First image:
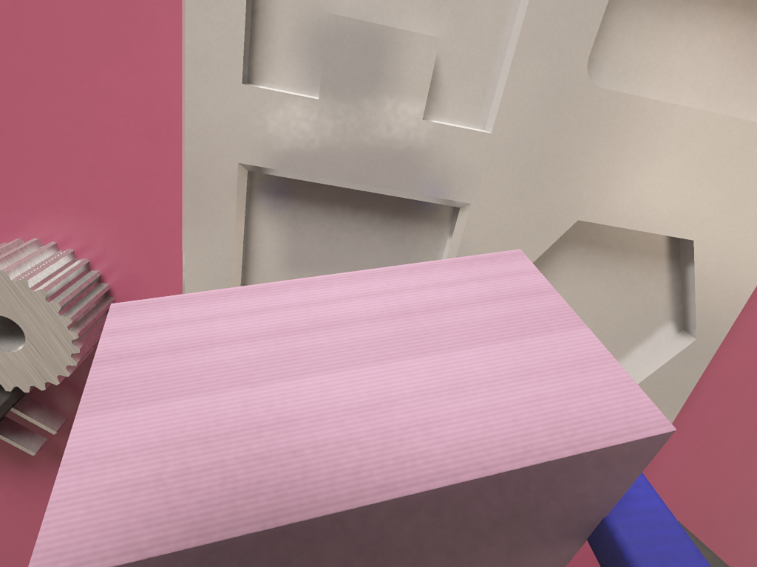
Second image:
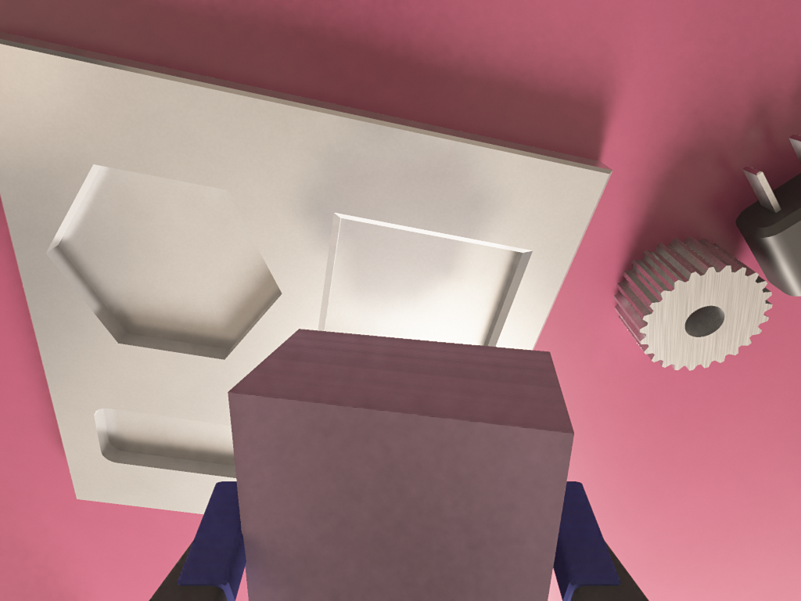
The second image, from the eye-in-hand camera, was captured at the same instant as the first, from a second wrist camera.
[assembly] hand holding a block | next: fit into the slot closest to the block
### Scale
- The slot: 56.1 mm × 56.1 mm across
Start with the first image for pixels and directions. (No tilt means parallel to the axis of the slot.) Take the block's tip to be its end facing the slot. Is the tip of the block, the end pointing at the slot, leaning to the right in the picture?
No
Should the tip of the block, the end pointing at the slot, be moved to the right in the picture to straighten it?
Yes
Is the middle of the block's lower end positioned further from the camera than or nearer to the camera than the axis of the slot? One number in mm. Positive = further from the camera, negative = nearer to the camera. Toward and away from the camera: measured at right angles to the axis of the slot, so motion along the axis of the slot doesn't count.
-4
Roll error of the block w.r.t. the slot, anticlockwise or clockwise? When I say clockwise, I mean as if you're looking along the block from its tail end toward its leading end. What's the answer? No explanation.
Anticlockwise
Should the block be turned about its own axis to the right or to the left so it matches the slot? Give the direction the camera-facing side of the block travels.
Right
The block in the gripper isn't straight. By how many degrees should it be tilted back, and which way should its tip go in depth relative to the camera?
13°, tip away from the camera
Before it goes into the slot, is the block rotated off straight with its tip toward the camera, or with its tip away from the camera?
It's rotated with its tip toward the camera.
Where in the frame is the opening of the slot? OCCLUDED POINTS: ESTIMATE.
[341, 288]
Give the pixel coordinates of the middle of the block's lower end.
[340, 398]
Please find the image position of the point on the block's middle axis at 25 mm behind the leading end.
[374, 550]
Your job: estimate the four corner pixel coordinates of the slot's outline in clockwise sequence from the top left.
[245, 172], [461, 209], [415, 379], [234, 357]
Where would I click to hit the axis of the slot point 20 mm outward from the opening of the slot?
[339, 324]
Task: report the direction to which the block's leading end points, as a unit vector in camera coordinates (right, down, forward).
[-0.24, -0.63, 0.74]
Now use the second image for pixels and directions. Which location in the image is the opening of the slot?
[413, 316]
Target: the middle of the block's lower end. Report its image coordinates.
[414, 448]
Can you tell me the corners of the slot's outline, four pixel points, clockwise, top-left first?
[339, 220], [524, 255], [472, 392], [318, 368]
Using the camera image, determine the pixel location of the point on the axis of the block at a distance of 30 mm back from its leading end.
[388, 546]
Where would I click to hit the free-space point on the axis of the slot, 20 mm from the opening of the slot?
[415, 353]
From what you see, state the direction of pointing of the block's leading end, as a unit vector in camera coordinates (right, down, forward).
[0.19, -0.30, 0.94]
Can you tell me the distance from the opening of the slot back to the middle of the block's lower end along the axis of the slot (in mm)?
52 mm
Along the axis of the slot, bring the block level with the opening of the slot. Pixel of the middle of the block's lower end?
[410, 325]
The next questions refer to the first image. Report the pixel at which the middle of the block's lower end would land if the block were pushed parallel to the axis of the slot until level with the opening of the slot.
[344, 276]
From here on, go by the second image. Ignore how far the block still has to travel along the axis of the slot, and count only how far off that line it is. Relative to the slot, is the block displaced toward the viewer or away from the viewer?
Away from the viewer
